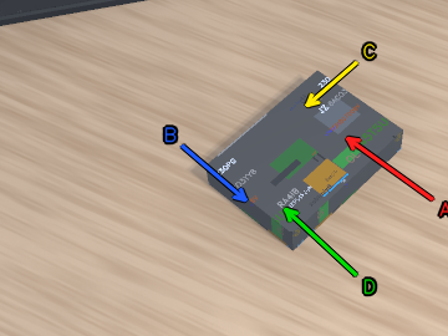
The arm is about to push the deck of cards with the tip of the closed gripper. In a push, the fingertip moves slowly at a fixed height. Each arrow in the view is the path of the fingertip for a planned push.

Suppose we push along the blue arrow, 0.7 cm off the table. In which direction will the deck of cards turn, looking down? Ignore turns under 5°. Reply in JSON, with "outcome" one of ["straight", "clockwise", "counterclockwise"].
{"outcome": "counterclockwise"}
